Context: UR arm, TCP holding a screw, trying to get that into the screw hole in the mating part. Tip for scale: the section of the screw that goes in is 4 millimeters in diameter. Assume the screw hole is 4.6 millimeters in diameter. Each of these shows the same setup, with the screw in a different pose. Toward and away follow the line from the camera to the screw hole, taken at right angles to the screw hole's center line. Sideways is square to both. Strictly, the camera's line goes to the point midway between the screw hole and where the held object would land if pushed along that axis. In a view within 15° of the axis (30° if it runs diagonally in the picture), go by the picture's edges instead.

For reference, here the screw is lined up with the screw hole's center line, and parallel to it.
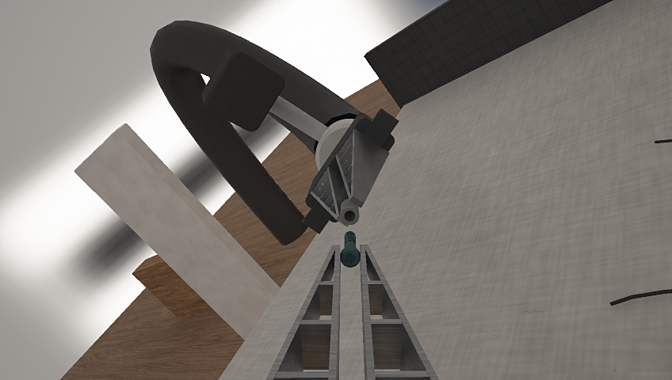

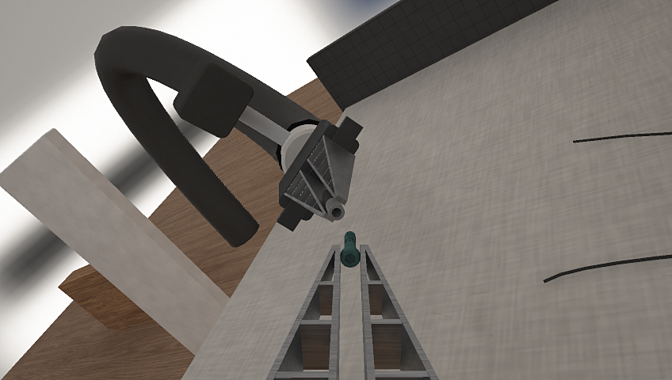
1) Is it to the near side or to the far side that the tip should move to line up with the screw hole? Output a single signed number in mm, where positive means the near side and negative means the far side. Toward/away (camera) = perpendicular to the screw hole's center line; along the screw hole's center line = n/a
-6.5

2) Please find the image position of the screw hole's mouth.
(336, 212)

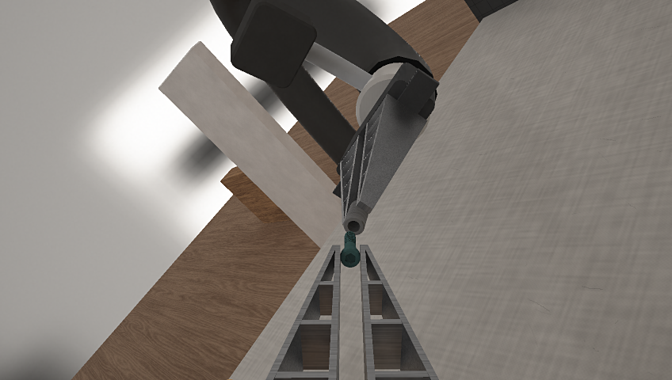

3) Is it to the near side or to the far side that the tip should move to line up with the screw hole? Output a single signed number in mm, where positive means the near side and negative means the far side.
1.0

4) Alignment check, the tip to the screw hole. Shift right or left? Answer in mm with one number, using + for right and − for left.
0.2

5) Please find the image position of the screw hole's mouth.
(353, 226)

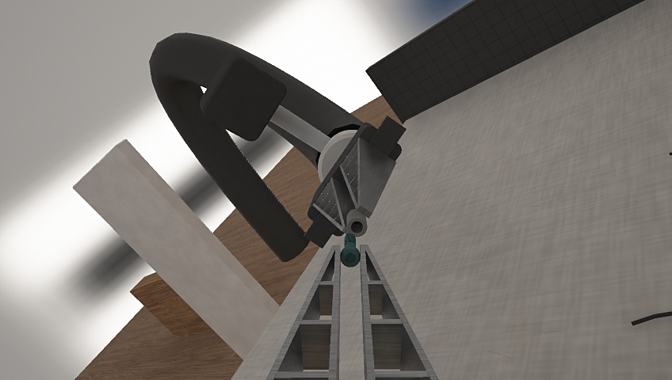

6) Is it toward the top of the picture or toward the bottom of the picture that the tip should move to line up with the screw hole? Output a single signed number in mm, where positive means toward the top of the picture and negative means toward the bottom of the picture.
1.3

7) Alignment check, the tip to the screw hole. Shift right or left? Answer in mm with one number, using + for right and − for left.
2.7

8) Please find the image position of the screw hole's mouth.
(356, 227)

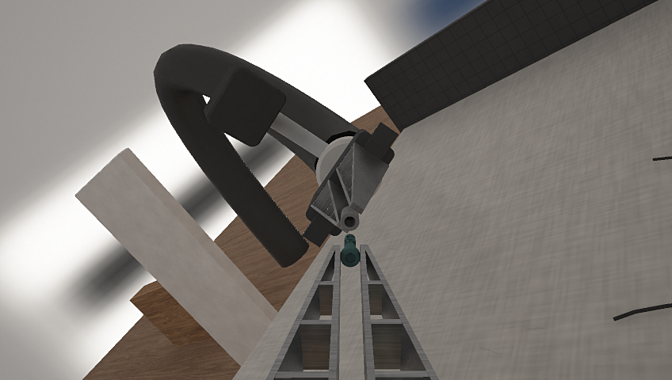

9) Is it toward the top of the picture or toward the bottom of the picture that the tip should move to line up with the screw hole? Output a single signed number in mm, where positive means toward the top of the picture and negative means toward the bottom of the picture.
0.1

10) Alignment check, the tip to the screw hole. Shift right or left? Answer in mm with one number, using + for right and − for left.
0.0

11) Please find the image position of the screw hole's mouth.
(349, 221)

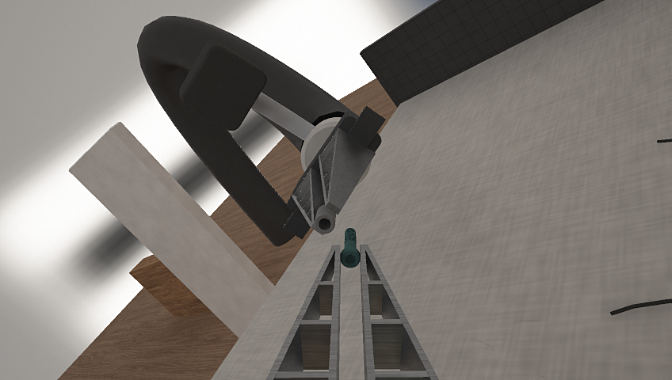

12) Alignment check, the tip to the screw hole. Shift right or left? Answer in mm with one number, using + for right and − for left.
-9.6

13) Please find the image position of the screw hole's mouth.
(324, 224)

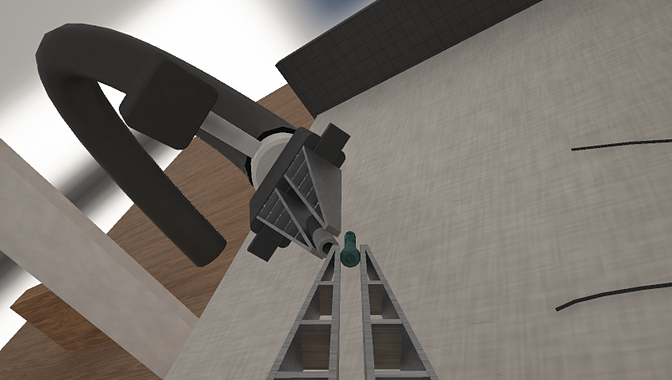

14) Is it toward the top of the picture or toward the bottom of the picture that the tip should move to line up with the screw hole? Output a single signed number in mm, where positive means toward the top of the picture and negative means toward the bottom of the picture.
-5.4

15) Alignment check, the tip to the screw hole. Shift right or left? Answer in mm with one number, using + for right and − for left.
-7.1

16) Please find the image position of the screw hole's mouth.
(328, 248)

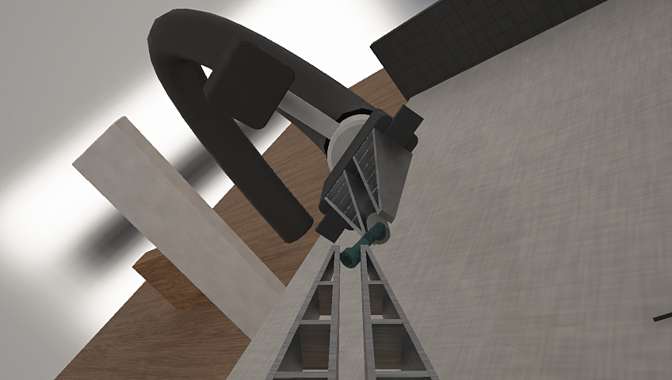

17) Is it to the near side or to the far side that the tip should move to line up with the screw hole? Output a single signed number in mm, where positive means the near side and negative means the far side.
-3.1

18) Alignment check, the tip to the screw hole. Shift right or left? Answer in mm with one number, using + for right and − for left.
-1.1

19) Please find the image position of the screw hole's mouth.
(379, 234)
